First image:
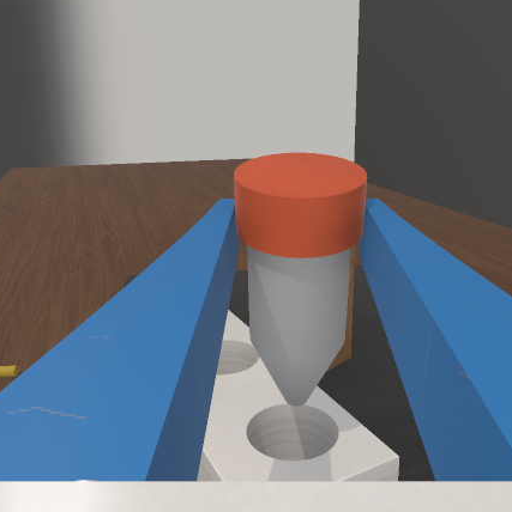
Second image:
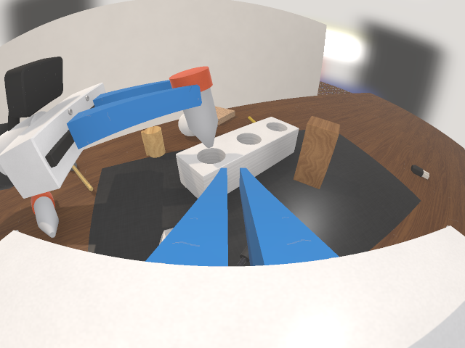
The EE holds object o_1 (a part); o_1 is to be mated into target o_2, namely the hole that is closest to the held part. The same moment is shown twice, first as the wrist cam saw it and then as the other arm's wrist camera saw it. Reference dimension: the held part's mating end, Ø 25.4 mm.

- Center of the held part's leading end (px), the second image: [209, 145]
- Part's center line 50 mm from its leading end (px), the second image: [194, 93]
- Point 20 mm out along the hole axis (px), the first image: [292, 368]
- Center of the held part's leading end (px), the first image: [296, 398]

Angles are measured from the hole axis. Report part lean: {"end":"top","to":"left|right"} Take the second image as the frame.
{"end":"top","to":"left"}
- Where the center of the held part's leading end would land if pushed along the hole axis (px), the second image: [210, 156]
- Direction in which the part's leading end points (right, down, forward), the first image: [0.00, 0.90, 0.43]

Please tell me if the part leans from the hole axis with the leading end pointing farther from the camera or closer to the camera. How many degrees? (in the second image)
Farther, 1.5°

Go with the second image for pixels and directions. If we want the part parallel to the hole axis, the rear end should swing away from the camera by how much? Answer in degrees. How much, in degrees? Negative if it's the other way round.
1.5
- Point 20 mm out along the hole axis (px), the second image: [210, 136]
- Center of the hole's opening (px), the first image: [292, 429]

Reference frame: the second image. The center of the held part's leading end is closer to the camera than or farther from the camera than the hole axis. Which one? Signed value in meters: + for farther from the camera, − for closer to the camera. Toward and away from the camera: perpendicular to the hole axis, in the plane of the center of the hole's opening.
-0.0011

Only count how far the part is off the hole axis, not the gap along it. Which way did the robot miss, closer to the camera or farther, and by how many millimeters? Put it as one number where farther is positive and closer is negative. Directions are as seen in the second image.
-1.1 mm
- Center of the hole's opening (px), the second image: [211, 155]
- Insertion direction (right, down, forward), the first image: [0.00, 0.97, 0.24]
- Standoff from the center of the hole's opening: 0.0111 m
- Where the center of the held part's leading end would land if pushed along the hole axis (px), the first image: [295, 432]
